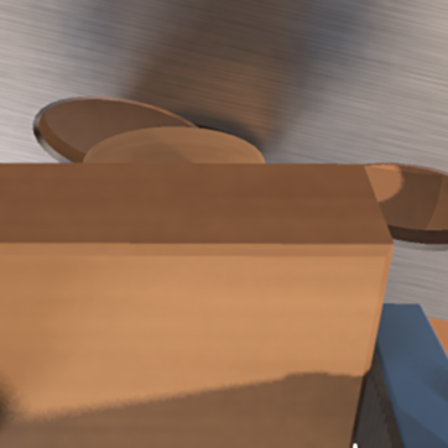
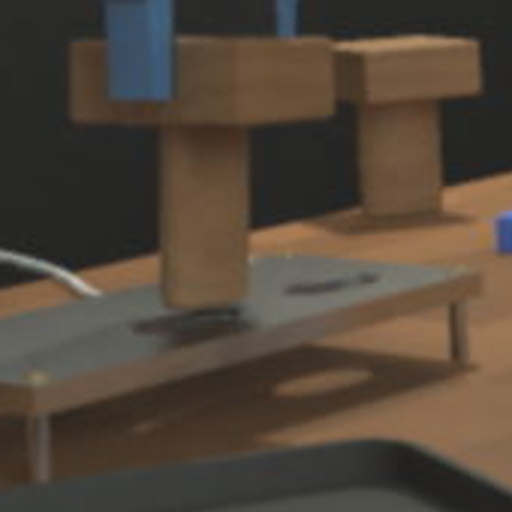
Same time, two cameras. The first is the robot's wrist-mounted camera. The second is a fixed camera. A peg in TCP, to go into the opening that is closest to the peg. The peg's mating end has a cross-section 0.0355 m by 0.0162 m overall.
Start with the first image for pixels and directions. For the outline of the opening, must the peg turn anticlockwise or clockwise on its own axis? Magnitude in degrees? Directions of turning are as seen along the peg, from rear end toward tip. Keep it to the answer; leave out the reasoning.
clockwise, 12°
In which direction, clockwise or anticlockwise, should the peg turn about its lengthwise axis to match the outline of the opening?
clockwise
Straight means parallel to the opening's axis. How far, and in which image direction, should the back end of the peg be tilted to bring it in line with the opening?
4° to the left
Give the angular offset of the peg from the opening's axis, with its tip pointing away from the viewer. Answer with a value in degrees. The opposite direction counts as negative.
0
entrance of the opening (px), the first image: x=127, y=145
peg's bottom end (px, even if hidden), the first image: x=174, y=162
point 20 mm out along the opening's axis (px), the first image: x=114, y=194
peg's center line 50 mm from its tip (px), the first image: x=172, y=321
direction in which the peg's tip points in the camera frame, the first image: [0.01, -0.60, 0.80]
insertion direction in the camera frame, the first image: [0.08, -0.59, 0.80]
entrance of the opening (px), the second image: x=180, y=321
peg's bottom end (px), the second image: x=205, y=302
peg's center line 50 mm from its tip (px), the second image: x=204, y=108
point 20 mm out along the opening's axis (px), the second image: x=176, y=242
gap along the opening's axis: 3.2 mm
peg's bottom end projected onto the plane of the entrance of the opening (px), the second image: x=206, y=314
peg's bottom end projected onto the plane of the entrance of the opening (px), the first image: x=175, y=154
